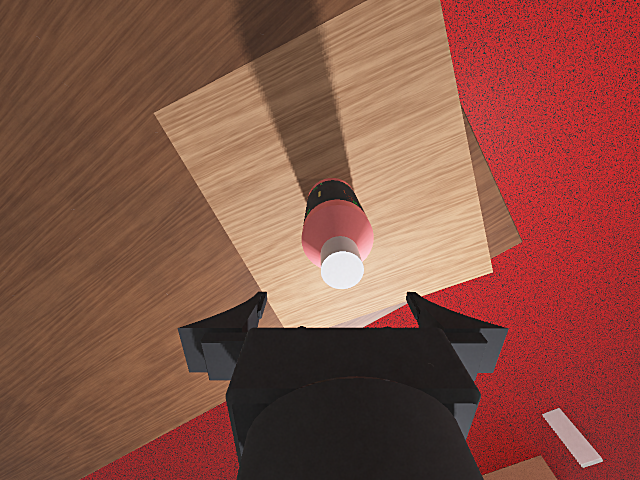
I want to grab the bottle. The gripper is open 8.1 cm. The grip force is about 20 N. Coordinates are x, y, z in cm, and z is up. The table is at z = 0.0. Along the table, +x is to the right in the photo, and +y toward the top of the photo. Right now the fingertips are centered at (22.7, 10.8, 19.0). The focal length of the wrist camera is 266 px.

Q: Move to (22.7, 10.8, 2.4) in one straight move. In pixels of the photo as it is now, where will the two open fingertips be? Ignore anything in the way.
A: (293, 211) and (363, 211)

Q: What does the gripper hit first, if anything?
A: The bottle

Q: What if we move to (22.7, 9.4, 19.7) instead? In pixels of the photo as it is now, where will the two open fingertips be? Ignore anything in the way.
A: (266, 321) and (406, 321)

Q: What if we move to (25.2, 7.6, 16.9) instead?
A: (311, 314) and (426, 315)

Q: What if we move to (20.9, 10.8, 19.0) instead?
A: (236, 295) and (375, 295)

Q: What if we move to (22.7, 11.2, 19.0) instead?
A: (266, 289) and (406, 289)

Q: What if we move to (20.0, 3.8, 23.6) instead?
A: (209, 456) and (363, 456)

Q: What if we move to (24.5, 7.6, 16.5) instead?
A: (301, 311) and (414, 311)

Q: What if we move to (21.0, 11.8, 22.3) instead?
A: (213, 318) and (391, 318)

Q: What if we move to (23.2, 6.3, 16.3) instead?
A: (284, 324) and (393, 324)
